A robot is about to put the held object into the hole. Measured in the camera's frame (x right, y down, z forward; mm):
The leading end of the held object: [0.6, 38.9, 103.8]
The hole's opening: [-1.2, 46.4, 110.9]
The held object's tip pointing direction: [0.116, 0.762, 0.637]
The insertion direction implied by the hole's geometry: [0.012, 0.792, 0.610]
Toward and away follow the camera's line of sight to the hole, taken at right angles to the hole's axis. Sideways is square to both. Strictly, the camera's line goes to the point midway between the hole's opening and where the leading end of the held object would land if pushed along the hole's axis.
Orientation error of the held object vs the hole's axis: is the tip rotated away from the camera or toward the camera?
away
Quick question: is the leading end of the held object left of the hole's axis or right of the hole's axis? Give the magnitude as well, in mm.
right, 1.9 mm
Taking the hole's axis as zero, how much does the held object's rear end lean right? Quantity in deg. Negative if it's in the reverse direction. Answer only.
-6
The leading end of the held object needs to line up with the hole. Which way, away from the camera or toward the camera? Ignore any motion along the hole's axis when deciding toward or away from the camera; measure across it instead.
away
